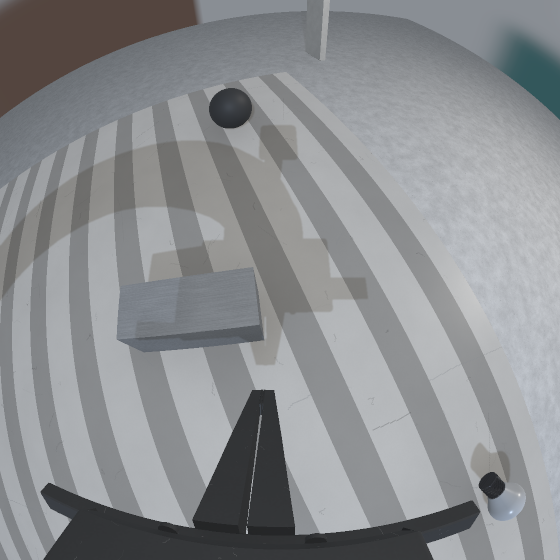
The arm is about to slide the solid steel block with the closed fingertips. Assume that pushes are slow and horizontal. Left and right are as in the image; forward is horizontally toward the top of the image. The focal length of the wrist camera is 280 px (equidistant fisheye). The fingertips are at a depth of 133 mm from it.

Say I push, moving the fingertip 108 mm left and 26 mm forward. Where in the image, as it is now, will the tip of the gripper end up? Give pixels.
(93, 336)

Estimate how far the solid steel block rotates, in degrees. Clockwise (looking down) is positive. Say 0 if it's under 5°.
0
